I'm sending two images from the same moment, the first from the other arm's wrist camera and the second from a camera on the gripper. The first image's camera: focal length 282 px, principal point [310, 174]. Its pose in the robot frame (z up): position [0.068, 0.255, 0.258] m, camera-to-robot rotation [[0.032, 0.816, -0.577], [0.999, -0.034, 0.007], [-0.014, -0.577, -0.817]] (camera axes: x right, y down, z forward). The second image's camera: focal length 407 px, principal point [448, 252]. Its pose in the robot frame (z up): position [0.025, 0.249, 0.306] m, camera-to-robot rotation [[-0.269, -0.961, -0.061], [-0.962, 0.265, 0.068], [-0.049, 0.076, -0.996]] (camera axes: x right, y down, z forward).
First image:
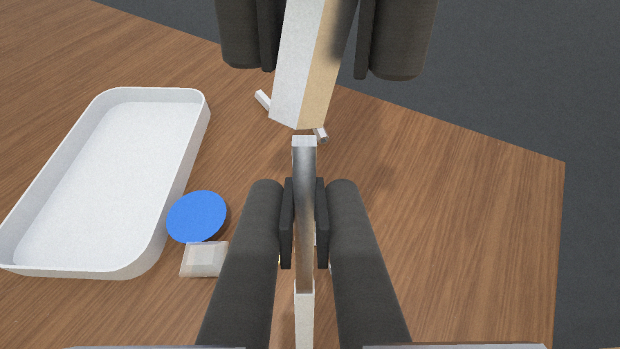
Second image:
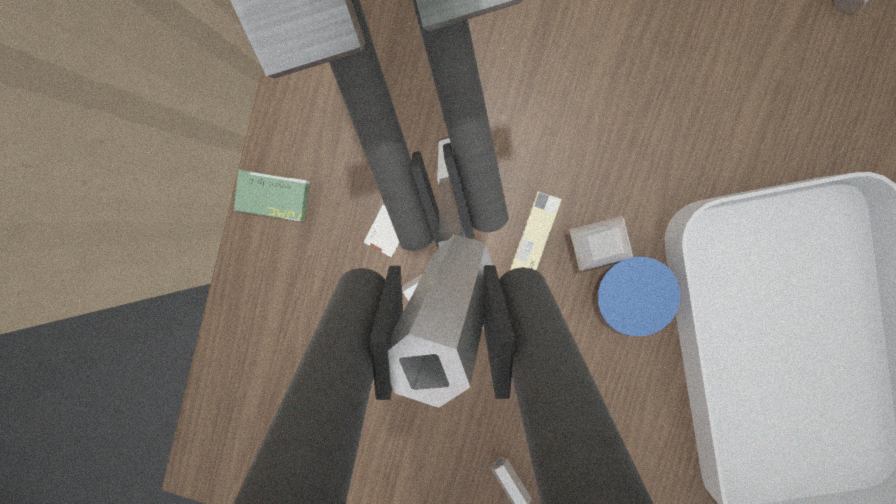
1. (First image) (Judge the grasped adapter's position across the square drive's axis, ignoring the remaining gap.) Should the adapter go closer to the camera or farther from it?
Closer

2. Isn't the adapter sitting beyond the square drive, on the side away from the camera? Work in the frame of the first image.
Yes

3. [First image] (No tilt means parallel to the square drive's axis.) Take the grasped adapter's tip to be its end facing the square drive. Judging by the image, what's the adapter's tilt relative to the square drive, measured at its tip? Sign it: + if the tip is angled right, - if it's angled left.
-12.5°

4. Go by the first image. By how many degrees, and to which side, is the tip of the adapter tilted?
12.5° to the left

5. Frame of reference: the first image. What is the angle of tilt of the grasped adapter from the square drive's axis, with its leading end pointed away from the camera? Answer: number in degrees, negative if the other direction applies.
1.4

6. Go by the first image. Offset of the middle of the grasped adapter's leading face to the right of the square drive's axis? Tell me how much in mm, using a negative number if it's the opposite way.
-2.2

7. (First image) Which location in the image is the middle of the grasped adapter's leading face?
[295, 116]

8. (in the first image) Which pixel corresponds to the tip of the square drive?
[304, 140]

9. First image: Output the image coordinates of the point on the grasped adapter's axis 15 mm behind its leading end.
[309, 53]

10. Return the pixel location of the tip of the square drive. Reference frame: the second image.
[453, 250]

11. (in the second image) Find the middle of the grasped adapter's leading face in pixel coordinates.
[463, 261]

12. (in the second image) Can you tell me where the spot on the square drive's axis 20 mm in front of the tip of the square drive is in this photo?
[456, 291]

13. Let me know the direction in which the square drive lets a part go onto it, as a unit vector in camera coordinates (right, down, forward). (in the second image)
[-0.01, -0.42, 0.91]

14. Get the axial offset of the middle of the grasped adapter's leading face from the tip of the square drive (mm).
6.0

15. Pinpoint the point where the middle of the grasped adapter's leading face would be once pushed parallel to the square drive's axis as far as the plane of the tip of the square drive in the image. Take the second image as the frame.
[462, 251]

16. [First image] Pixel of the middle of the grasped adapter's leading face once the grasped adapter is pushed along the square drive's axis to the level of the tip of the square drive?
[295, 139]

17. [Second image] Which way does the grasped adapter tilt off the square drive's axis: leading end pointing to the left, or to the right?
right

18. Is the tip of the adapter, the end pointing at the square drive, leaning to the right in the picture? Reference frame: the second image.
Yes
